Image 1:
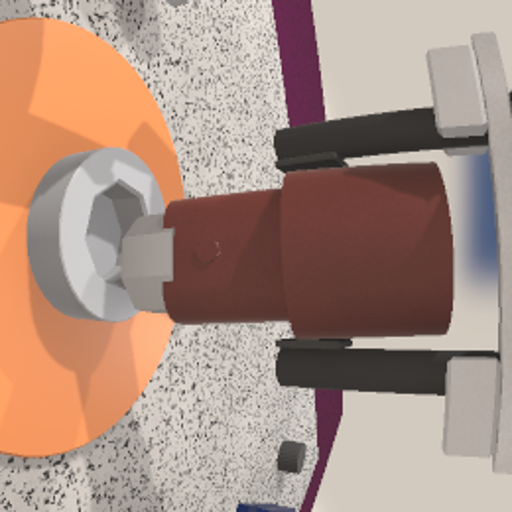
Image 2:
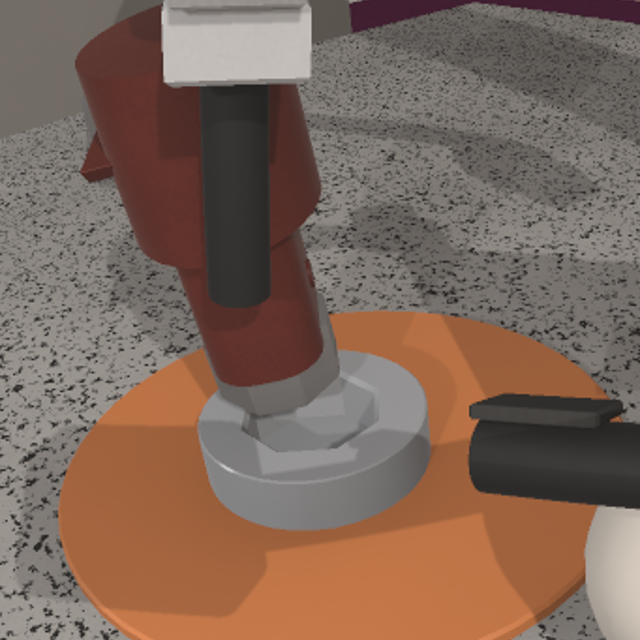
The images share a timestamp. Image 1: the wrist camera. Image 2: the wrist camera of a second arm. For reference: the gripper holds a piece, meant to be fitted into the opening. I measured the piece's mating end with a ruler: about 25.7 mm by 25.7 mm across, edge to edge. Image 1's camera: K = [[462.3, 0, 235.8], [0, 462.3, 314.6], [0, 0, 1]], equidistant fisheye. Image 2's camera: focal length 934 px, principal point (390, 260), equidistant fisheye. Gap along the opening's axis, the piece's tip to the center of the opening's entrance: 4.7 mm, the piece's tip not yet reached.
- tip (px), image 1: (143, 266)
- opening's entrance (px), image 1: (122, 234)
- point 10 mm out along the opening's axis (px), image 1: (152, 233)
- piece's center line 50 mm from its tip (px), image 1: (326, 252)
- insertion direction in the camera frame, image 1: [-0.92, -0.07, 0.39]
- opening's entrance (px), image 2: (311, 409)
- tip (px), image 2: (281, 373)
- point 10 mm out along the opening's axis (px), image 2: (304, 369)
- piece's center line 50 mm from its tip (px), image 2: (216, 169)
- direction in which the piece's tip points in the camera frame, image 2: [0.18, 0.82, 0.54]
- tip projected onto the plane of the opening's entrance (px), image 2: (284, 392)
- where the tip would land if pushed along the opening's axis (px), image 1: (130, 265)
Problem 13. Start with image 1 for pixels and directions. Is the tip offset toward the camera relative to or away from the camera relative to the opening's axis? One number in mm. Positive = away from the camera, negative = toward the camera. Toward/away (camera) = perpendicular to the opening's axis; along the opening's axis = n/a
4.0
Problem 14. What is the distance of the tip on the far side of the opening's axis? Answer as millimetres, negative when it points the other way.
4.0
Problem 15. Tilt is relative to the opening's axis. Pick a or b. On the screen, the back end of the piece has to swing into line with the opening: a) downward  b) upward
a
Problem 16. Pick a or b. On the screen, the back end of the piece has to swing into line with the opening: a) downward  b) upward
a
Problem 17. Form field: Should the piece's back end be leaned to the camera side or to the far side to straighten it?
The back end should be leaned 7.3° to the camera side.
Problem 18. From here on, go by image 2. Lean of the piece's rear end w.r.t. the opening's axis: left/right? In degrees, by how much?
left, 6.6°
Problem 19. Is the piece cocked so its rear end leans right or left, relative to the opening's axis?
left
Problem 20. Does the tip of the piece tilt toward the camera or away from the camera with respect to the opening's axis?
away
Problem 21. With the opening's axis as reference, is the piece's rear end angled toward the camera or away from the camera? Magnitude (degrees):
toward, 6.1°
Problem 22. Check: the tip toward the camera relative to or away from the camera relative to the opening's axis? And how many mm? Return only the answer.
away, 8.3 mm
